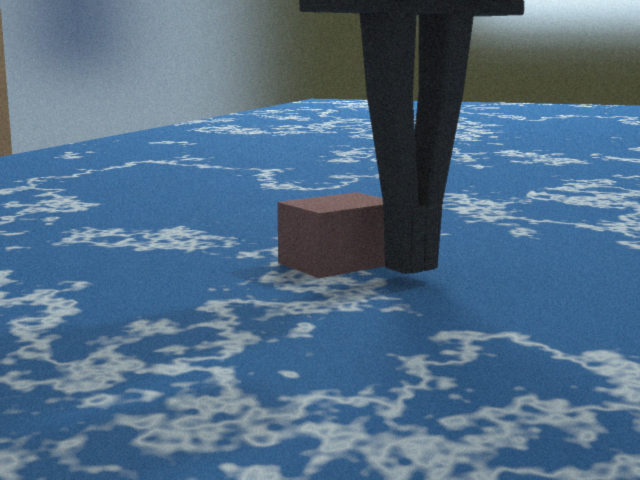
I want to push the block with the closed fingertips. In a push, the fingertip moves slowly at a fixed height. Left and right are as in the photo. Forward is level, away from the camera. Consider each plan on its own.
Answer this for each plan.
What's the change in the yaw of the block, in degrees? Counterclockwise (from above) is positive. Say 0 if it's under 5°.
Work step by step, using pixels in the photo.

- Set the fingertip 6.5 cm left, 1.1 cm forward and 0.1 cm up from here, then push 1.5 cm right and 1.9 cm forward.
Center of mass: (339, 232)
Path: (254, 258) to (291, 248)
Looking along the push, its line passes 1.6 cm left of the center of mass.
Pushing on the left turns it clockwise.
Answer: -16

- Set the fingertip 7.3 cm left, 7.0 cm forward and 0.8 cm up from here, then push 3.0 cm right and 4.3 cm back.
Center of mass: (339, 232)
Path: (247, 214) to (307, 233)
Looking along the push, its line passes 1.2 cm right of the center of mass.
Pushing on the right turns it counterclockwise.
Answer: 24
